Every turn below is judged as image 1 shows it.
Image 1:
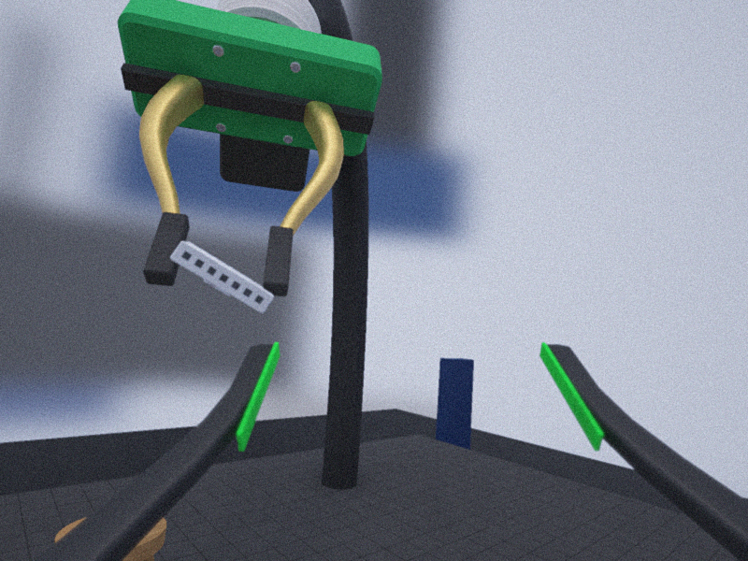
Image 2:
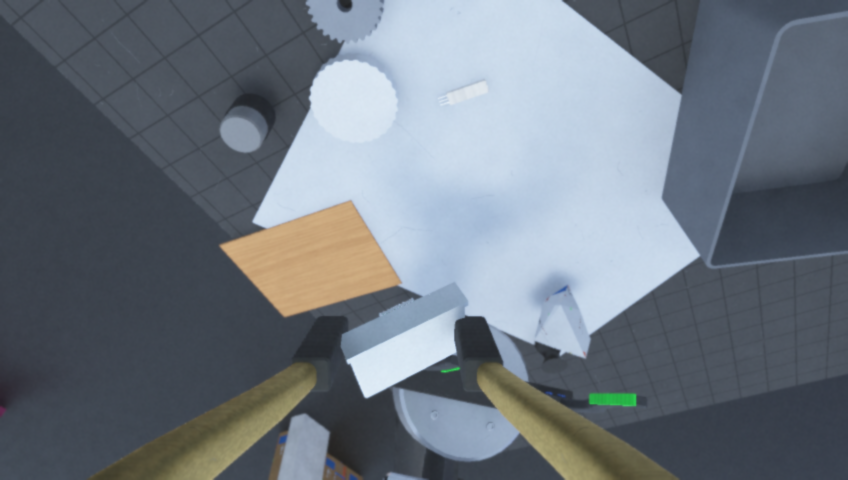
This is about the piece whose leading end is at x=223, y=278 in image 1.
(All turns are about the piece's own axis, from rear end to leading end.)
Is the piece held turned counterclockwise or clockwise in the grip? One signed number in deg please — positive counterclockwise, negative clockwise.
-26.7
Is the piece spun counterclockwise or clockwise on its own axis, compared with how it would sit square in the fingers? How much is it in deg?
26.7 degrees clockwise
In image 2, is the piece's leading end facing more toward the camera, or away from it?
Away
